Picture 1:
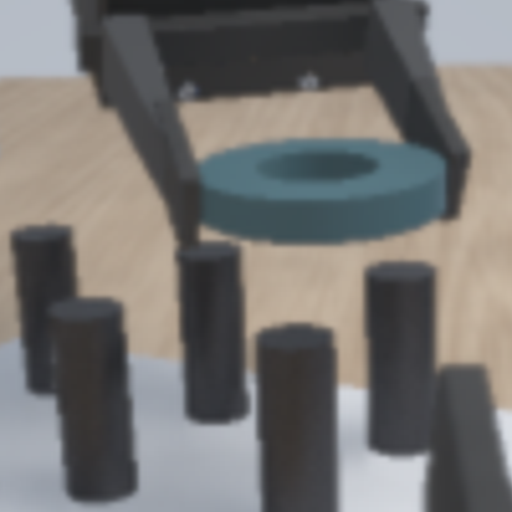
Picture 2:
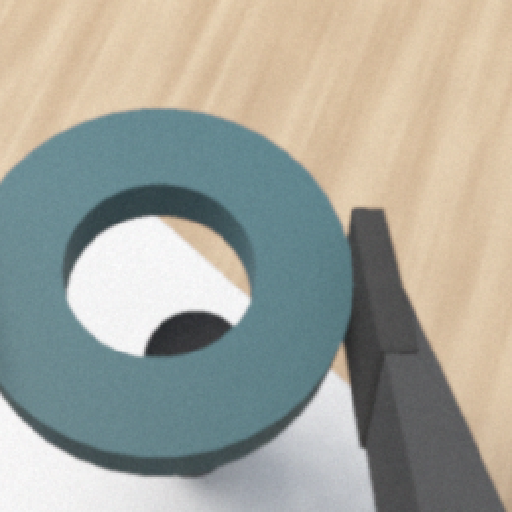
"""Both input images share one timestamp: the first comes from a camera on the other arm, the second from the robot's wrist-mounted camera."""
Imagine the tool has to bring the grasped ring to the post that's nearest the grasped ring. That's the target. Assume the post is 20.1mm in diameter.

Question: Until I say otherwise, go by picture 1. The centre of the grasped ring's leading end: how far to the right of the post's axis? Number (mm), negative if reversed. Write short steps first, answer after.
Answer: Leading end at (318, 209), post at (294, 335)
Gap along the axis ≈ 30.3 mm
Pushed straight on, it lands at (321, 332)
Its miss has a component of 27.6 px to the right
Scale that way ≈ 4.17 px/mm
Offset = 27.6 / 4.17 = 6.6 mm
Answer: +6.6

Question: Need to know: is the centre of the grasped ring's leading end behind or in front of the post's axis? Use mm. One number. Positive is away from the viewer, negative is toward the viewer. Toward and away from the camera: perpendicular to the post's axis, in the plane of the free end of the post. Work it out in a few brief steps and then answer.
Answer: Picture 1: leading end at (318, 209), post at (294, 335)
Picture 2: leading end at (159, 296), post at (196, 360)
Let g be the gap along the axis, d the offset away from picture 1's camera, and s the offset to the right in picture 1
s ≈ 6.6 mm
In picture 1 it looks 29.3 mm out along the axis: 0.95 g + 0.32 d = 29.3
In picture 2 it looks 9.5 mm out along the axis: 0.33 g - 0.93 d + 0.17 s = 9.5
Solving: g = 30.3 mm, d = 1.7 mm
Answer: +1.7

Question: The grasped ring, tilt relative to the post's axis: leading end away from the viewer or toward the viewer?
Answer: away
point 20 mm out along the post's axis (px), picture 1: (291, 255)
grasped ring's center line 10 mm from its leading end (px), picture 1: (317, 167)
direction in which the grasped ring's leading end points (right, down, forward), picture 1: [0.04, 0.91, 0.40]
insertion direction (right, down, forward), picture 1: [0.05, 0.93, 0.37]
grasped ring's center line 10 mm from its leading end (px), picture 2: (159, 267)
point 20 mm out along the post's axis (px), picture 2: (200, 320)
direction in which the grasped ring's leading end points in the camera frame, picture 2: [-0.02, 0.47, 0.88]
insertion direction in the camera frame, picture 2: [-0.02, 0.43, 0.90]
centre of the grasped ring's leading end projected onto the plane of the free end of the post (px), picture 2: (159, 359)

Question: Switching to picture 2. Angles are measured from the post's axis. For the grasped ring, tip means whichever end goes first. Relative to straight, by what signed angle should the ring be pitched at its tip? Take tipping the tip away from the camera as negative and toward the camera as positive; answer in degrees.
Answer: -2°

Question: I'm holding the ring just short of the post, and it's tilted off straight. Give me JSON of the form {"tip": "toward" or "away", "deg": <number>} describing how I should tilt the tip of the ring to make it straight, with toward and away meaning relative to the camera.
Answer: {"tip": "away", "deg": 2}
